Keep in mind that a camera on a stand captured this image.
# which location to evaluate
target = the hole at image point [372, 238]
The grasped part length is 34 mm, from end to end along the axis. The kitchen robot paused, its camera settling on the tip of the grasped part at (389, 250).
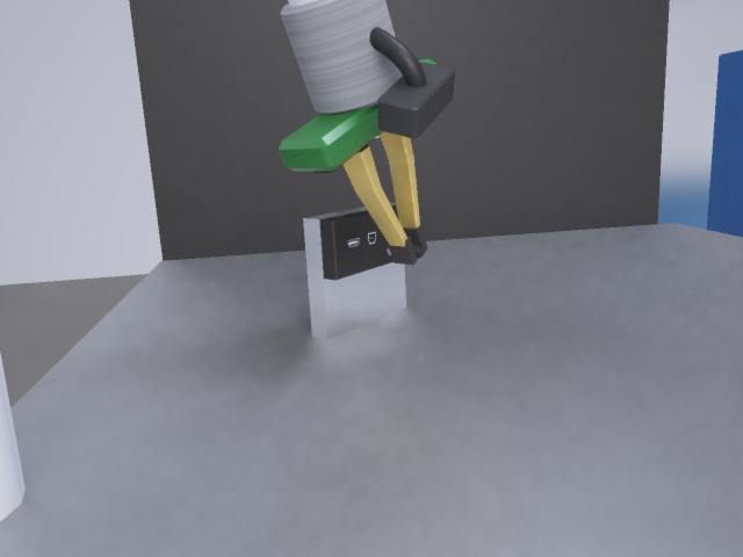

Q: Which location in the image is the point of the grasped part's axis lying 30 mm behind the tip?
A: (417, 252)
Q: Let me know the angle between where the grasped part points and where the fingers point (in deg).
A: 90°
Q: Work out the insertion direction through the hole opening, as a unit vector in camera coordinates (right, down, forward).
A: [-0.78, -0.10, 0.61]
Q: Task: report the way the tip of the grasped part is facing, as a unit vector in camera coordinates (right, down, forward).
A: [-0.78, -0.10, 0.61]
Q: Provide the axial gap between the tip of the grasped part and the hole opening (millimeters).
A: 19.7 mm
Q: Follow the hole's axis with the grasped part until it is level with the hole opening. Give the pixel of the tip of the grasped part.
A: (372, 248)
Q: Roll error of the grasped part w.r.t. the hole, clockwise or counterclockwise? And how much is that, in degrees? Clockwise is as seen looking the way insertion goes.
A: Can't tell exactly from this view: probably between 5° clockwise and 45° counterclockwise. I'd look again from closer, or from another side.
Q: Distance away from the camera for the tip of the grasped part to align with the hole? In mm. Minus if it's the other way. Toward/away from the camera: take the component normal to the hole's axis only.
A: -1.7
